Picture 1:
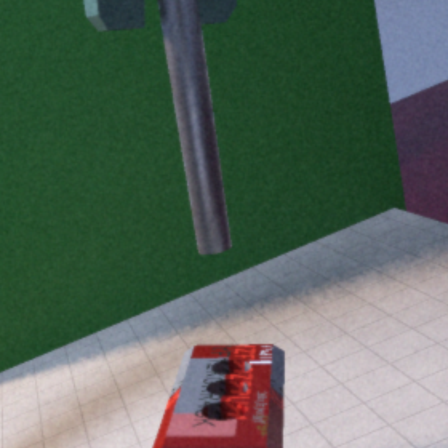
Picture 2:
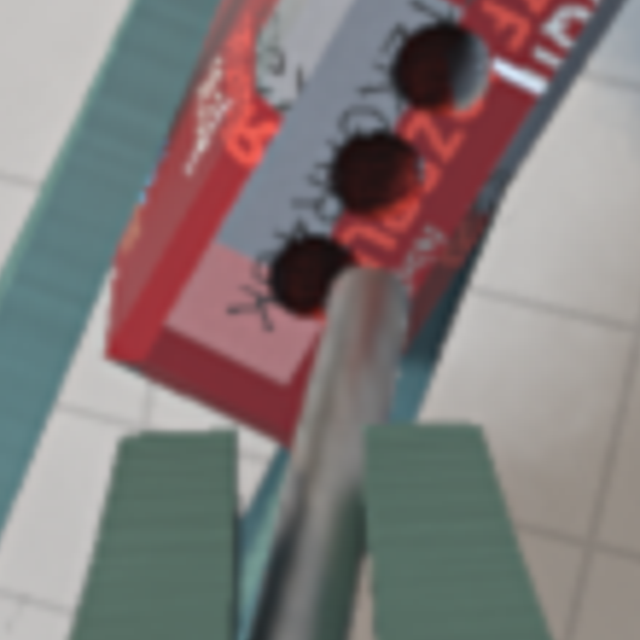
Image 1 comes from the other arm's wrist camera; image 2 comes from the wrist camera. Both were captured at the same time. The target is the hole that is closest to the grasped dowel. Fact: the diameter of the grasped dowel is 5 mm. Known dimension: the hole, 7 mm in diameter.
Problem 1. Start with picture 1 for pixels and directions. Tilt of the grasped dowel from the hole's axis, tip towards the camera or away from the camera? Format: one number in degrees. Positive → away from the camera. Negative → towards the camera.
2

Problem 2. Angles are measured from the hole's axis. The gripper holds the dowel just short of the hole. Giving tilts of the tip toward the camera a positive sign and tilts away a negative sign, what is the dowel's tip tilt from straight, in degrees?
-2°

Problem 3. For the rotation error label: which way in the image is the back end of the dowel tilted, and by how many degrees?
Left, 7°

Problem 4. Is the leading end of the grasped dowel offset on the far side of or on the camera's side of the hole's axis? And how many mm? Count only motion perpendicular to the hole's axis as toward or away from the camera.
0 mm
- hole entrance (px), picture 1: [227, 387]
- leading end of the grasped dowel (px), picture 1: [215, 248]
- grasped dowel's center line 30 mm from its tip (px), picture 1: [178, 8]
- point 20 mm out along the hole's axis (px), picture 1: [224, 265]
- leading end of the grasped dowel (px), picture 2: [369, 302]
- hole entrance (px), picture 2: [376, 175]
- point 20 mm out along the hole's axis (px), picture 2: [389, 287]
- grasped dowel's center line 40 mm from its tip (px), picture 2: [304, 613]
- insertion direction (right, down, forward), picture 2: [0.05, -0.42, 0.90]
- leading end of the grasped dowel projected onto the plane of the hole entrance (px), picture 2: [357, 174]
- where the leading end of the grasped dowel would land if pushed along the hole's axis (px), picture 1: [219, 388]
